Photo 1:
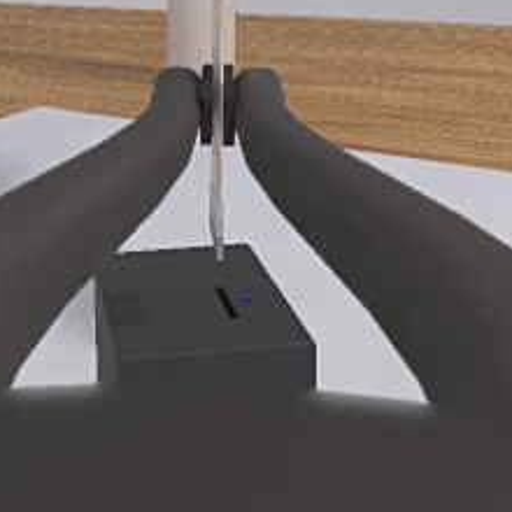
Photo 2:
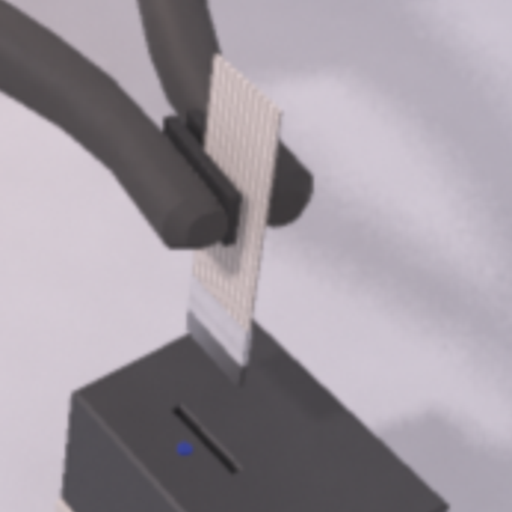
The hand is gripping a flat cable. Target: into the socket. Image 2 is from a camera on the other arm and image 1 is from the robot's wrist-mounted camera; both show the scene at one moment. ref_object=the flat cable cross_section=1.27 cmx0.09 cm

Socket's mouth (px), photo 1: (225, 300)
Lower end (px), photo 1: (216, 243)
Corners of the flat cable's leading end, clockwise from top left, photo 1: (209, 227), (215, 227), (223, 260), (217, 261)
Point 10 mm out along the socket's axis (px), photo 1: (225, 245)
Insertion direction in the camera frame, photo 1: [0.03, 0.99, 0.16]
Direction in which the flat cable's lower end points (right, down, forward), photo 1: [0.01, 0.97, 0.24]
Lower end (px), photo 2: (214, 356)
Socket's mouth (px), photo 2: (206, 438)
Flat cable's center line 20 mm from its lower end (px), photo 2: (228, 241)
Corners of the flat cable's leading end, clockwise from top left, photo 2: (185, 328), (191, 326), (244, 385), (238, 388)
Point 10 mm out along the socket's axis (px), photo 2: (216, 391)
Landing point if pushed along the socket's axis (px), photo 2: (202, 413)
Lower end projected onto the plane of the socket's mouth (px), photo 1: (217, 311)
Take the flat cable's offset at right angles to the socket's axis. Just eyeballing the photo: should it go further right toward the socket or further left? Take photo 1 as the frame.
It should go further right.
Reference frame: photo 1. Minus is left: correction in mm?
2 mm
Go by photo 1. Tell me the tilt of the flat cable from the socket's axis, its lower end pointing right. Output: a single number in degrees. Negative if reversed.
-1
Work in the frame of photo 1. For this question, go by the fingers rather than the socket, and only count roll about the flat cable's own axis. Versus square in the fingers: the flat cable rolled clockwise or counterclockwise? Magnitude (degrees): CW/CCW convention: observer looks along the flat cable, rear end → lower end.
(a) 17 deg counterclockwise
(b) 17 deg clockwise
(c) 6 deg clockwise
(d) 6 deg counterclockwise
d
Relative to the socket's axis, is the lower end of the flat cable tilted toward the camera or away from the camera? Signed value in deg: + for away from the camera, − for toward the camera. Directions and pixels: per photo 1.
4
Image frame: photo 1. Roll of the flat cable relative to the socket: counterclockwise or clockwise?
Clockwise
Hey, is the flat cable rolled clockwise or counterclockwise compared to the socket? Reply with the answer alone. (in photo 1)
Clockwise
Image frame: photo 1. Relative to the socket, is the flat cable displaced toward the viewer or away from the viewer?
Toward the viewer
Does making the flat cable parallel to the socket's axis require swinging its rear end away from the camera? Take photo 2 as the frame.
No
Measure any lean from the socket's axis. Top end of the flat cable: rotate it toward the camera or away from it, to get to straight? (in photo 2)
Toward
